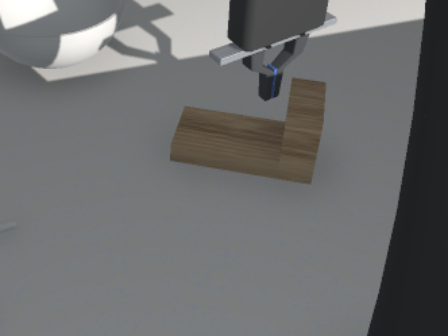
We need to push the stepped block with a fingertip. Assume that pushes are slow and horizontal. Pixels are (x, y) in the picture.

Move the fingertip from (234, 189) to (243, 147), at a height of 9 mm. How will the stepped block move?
It slides, and turns clockwise by about 25° (seen from above).
